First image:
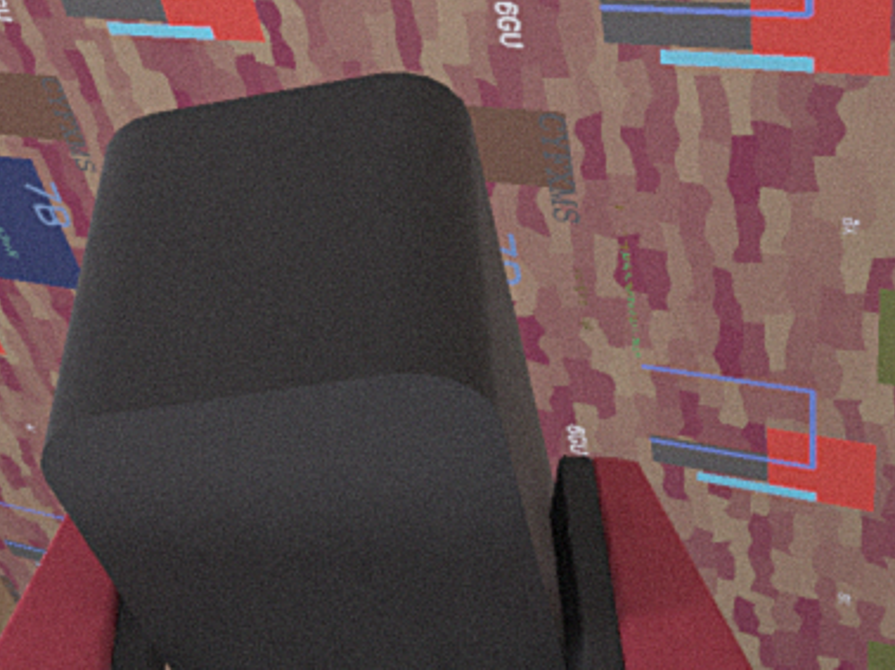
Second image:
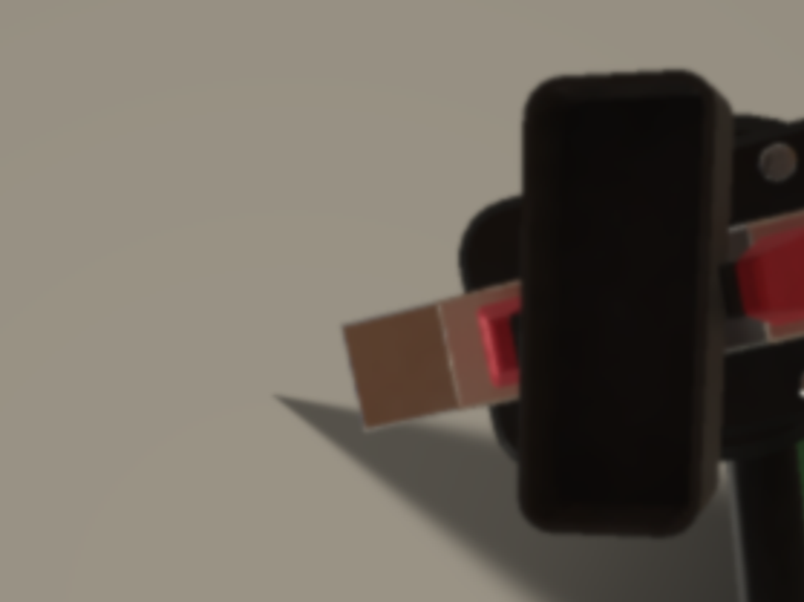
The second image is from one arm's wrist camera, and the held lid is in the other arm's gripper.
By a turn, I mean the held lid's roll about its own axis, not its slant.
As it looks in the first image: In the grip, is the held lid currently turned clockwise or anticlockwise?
anticlockwise
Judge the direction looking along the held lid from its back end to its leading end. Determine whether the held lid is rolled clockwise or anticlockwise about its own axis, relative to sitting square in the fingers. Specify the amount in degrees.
anticlockwise, 13 degrees
